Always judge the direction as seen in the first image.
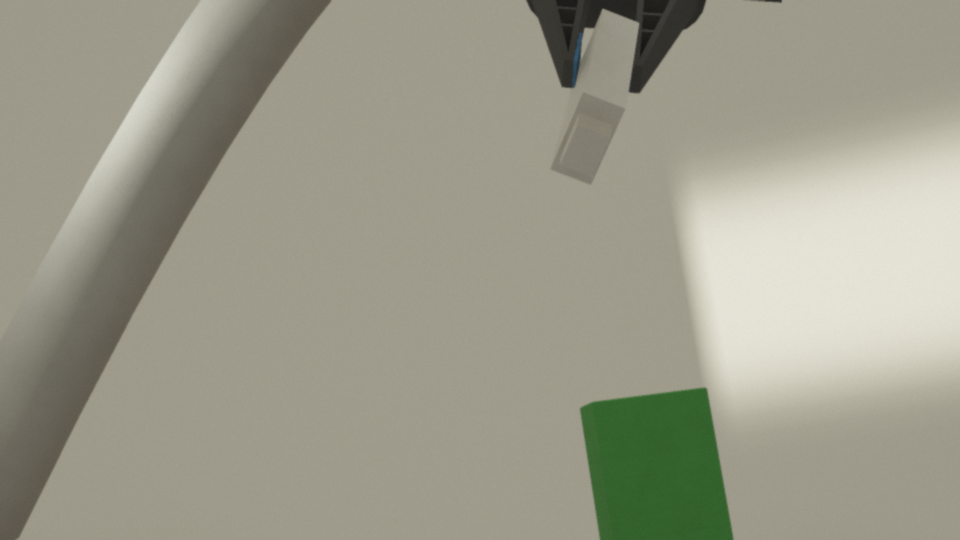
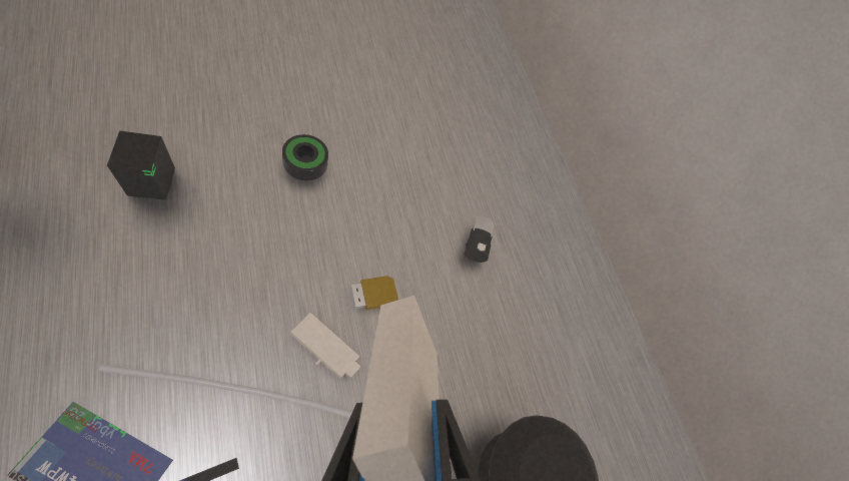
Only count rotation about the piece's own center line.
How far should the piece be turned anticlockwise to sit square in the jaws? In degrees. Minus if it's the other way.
17
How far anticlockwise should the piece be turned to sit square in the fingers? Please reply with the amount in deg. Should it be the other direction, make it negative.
17
